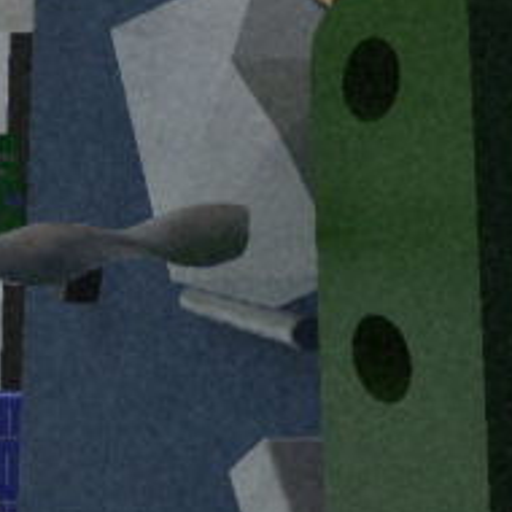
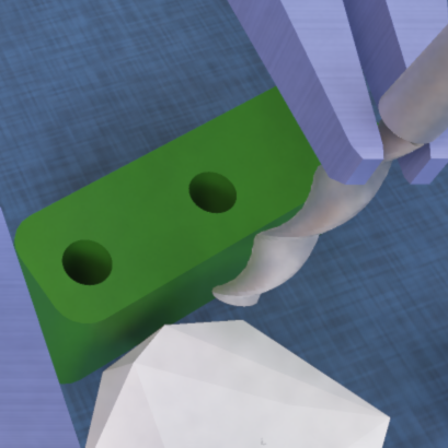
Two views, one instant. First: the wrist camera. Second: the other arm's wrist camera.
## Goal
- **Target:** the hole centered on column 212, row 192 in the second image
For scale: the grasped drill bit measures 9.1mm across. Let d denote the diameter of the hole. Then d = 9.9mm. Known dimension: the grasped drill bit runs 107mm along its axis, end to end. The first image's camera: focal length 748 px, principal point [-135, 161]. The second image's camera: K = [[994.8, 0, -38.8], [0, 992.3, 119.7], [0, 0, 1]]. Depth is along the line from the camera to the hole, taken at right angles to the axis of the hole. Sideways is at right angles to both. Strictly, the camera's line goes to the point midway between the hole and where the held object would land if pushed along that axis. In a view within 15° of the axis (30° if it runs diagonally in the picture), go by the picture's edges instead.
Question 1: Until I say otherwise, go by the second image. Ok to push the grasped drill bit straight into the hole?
No. Swing the grasped drill bit's back end 7° left and 5° to the near side, pivoting on its leading end. Move the grasped drill bit 13.2 mm left and 21.4 mm to the far side. Then push it straight in.
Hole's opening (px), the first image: [379, 358]
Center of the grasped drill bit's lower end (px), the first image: [242, 231]
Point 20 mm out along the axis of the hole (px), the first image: [203, 358]
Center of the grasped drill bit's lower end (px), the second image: [235, 295]
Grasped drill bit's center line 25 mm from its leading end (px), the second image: [295, 233]
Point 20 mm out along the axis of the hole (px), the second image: [239, 139]
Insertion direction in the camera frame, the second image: [-0.04, 0.56, 0.82]
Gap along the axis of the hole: 4.6 mm
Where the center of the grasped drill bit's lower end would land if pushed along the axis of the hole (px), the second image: [228, 305]
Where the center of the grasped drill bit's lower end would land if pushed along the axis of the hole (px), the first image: [274, 231]
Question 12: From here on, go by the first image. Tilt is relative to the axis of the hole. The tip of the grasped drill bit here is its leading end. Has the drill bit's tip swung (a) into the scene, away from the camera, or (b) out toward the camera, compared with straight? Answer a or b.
b
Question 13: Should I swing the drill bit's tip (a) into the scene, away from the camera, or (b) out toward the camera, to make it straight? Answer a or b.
a
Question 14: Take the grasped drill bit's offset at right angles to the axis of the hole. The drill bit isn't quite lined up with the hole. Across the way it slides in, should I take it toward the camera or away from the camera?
toward
